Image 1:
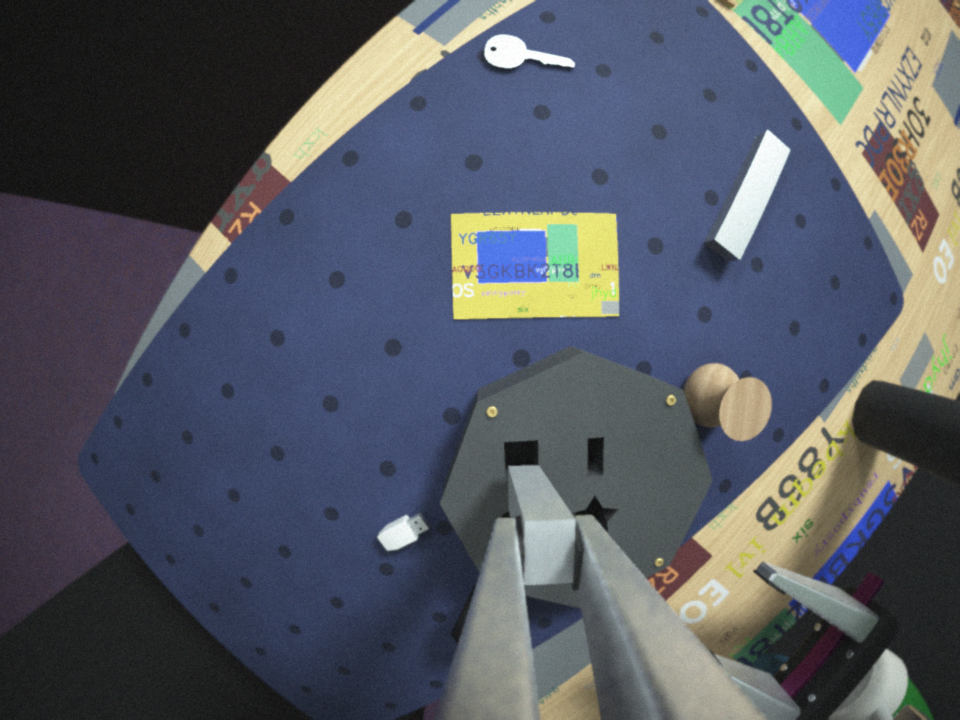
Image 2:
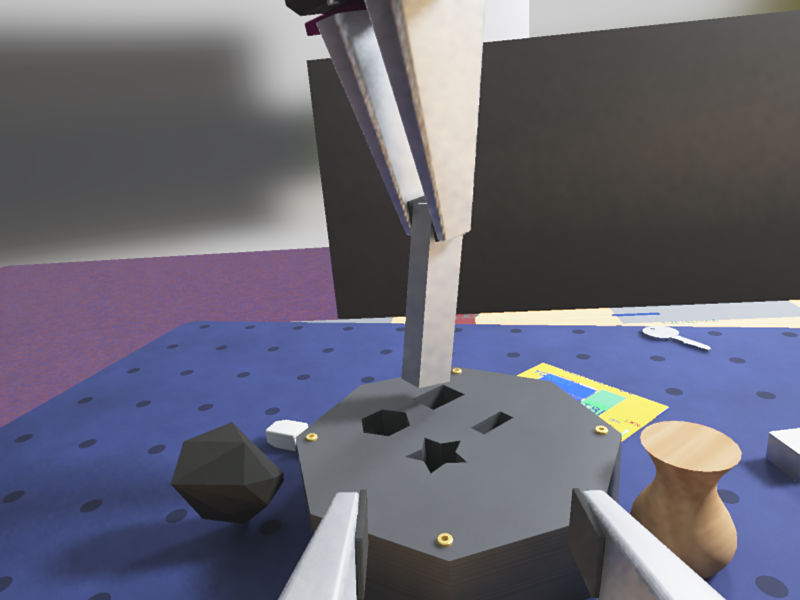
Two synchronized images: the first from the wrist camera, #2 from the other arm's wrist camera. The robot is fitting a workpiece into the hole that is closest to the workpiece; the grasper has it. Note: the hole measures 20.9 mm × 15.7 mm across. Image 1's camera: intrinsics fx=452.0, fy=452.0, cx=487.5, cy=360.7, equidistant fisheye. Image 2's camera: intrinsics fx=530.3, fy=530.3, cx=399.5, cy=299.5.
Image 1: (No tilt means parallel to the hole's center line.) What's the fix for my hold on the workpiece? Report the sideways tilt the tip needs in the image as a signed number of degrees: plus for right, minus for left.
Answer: 2°
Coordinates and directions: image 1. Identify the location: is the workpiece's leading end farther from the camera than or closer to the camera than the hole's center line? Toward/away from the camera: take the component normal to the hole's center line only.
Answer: Farther
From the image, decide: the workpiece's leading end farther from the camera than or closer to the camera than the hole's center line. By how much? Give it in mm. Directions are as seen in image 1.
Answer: 7.0 mm farther
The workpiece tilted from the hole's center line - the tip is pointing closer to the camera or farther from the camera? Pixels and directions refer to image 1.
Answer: Farther
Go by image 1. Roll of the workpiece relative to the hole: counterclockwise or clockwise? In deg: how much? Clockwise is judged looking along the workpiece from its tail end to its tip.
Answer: 2 degrees clockwise
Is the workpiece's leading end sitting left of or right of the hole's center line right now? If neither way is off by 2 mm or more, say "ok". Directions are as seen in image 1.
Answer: ok
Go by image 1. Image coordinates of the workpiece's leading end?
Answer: (523,486)
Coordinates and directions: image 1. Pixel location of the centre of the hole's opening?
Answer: (521,462)
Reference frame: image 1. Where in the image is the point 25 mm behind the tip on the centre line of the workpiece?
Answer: (528,500)
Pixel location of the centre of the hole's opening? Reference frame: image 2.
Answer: (438,396)
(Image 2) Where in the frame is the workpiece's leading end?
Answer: (425,380)
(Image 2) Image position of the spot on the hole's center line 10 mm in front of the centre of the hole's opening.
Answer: (437,378)
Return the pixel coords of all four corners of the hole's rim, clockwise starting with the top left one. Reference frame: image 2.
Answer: (411,399), (443,384), (465,394), (433,410)
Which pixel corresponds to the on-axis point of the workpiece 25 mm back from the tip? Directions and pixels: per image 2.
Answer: (429,329)
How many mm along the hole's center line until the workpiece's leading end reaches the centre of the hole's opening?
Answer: 11.5 mm
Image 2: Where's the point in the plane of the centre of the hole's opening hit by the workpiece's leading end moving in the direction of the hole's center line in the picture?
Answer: (427,401)
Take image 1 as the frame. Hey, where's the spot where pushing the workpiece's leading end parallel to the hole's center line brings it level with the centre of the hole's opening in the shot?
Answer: (521,476)
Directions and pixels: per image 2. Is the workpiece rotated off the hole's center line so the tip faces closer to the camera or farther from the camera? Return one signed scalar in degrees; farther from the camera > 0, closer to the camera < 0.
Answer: -6
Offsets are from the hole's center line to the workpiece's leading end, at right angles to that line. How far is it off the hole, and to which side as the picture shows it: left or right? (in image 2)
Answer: 5.6 mm to the left
